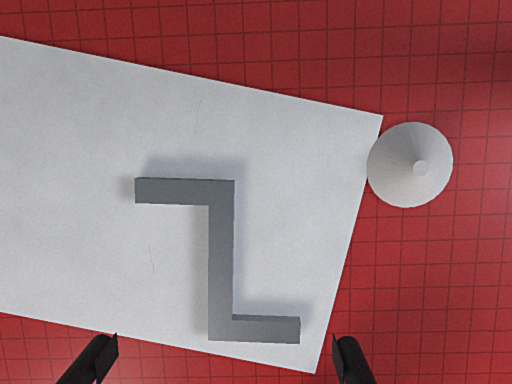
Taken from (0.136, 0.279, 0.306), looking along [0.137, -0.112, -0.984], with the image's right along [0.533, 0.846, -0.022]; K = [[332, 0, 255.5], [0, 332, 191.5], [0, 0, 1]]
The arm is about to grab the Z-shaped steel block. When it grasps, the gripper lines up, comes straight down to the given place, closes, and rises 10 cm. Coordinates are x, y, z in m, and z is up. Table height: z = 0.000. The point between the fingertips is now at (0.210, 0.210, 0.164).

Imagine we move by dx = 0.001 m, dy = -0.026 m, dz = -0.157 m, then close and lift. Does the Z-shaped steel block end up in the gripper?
Yes

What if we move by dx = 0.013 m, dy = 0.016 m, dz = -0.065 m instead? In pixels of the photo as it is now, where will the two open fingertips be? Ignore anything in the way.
(191, 287) and (343, 287)

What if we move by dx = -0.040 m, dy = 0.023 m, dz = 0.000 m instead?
(107, 251) and (332, 251)
